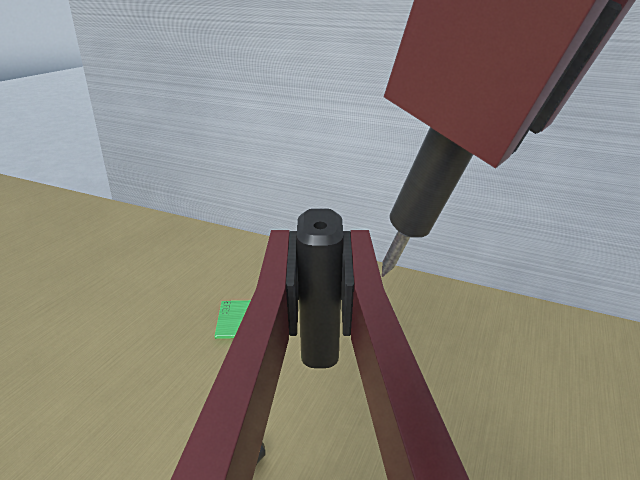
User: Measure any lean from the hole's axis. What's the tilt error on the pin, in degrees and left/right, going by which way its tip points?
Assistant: 13.9° left
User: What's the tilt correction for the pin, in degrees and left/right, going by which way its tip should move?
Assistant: 13.9° right
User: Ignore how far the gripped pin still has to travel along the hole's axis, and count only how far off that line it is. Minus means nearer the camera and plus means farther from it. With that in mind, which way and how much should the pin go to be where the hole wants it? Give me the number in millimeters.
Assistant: +20.7 mm
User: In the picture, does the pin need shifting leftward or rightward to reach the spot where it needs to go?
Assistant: It needs shifting leftward.
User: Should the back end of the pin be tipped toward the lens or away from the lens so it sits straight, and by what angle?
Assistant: Away from the lens, 8.3°
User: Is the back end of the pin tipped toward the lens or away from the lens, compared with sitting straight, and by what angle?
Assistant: Toward the lens, 8.3°
